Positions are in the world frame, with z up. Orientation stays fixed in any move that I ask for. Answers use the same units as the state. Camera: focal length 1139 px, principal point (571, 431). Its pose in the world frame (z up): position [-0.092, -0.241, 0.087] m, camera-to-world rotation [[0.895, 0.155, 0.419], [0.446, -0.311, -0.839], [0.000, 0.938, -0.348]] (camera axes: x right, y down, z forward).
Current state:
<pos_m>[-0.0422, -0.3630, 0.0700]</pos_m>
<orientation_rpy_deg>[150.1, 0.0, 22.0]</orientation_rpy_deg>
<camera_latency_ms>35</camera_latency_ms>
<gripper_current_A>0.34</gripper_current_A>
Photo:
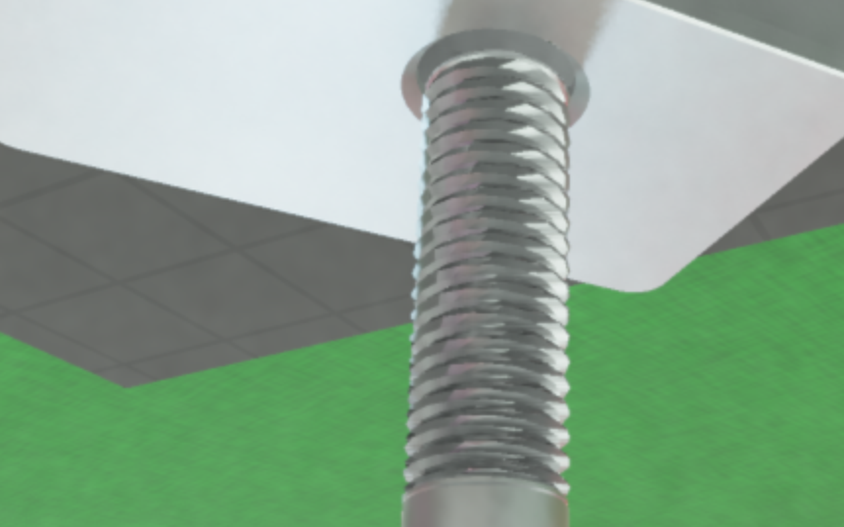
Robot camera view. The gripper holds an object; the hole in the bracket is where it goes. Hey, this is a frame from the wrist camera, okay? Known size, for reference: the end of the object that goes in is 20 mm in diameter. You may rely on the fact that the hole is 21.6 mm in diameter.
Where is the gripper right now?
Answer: [-0.0422, -0.3630, 0.0700]
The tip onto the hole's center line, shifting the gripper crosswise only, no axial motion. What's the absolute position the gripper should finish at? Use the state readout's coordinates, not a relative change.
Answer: [-0.0422, -0.3633, 0.0700]
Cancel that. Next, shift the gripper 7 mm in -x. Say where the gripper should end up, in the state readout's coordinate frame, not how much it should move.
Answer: [-0.0492, -0.3630, 0.0700]
